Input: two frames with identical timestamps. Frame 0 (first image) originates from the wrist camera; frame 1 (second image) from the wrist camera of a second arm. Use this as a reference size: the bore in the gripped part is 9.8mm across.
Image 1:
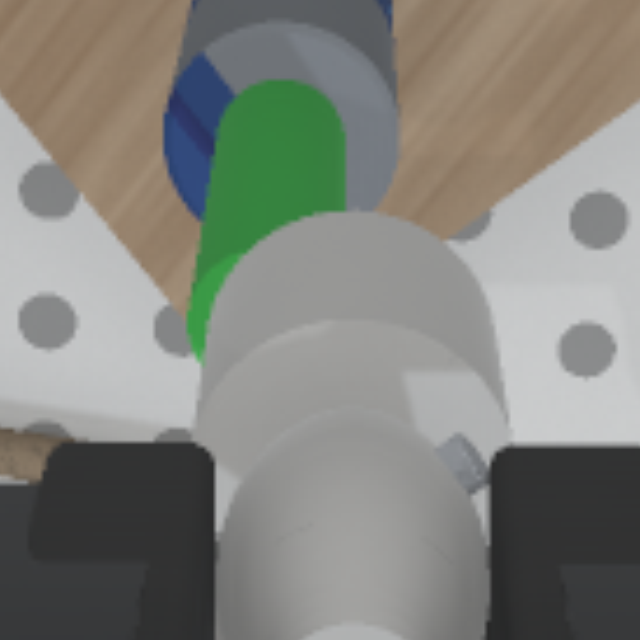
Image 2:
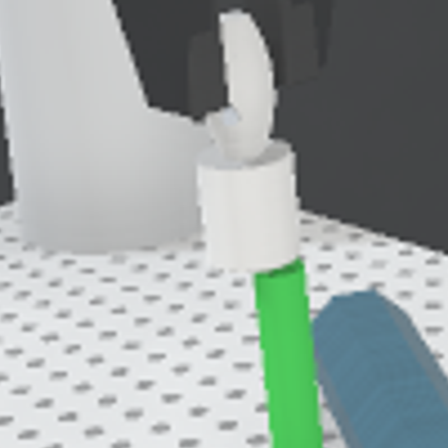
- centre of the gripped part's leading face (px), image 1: [351, 348]
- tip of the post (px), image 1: [266, 324]
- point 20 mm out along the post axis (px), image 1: [255, 459]
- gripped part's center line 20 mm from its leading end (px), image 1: [351, 490]
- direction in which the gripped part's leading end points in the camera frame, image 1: [0.00, -0.38, 0.93]
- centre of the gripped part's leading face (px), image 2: [254, 255]
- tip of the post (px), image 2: [278, 266]
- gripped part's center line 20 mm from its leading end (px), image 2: [242, 142]
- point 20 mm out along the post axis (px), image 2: [266, 155]
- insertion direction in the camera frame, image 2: [0.10, 0.97, 0.21]
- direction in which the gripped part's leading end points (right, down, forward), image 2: [0.10, 0.97, 0.21]
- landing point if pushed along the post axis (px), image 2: [256, 275]
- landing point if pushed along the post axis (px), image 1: [351, 327]
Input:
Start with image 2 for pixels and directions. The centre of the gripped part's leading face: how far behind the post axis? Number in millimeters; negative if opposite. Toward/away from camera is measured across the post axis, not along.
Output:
-3.0
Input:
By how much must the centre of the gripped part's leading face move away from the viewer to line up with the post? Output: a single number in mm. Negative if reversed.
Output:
3.0
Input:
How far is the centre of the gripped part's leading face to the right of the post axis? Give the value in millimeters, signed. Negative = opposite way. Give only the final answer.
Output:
-3.8
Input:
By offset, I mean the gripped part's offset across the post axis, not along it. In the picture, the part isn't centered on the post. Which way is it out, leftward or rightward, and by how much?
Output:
Leftward, 3.8 mm
